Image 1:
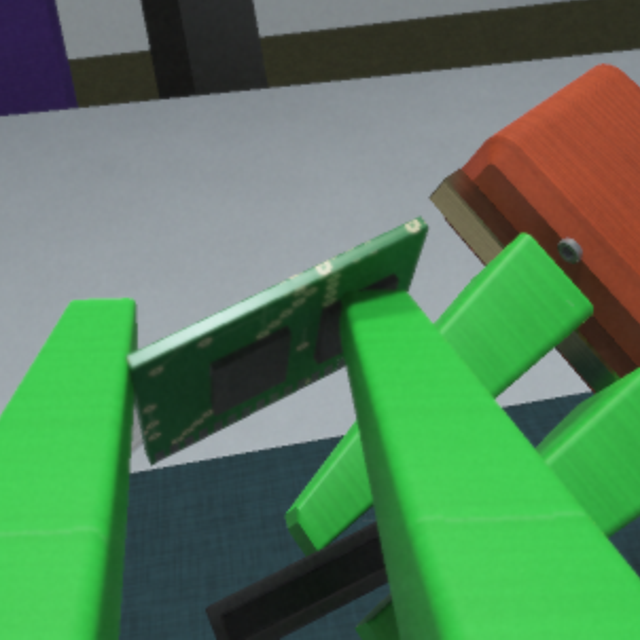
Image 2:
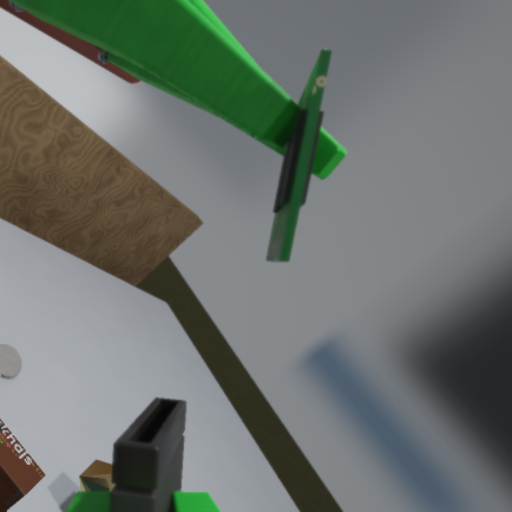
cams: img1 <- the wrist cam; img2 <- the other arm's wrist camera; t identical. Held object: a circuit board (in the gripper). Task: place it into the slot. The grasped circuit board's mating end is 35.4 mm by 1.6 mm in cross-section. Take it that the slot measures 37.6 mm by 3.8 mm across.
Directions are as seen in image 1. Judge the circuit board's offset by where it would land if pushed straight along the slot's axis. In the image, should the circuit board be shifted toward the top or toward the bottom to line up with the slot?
Toward the bottom
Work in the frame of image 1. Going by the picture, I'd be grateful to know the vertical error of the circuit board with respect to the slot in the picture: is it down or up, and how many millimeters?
Up, 18.0 mm
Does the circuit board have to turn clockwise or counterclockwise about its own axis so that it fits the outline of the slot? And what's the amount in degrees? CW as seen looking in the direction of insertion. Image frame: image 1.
2° clockwise
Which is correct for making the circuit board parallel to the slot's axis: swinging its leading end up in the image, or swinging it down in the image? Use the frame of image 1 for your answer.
Up
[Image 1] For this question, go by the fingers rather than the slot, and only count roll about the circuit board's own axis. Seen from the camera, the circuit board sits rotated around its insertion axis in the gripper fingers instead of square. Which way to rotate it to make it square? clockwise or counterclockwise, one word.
clockwise
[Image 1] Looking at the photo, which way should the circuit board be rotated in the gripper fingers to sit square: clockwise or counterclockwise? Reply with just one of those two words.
clockwise
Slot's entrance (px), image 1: (344, 570)
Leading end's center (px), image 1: (272, 397)
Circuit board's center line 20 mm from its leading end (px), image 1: (278, 337)
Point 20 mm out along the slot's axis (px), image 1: (360, 561)
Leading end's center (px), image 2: (275, 261)
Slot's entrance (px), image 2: (156, 417)
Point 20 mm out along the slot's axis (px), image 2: (162, 318)
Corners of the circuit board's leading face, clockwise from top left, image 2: (265, 260), (279, 260), (289, 262), (272, 261)
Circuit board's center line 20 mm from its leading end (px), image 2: (296, 156)
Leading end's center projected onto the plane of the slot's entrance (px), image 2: (263, 425)
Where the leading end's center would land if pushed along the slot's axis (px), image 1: (263, 439)
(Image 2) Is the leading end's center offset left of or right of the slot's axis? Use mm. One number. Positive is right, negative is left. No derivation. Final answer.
21.2
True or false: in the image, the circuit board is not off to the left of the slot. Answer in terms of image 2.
True
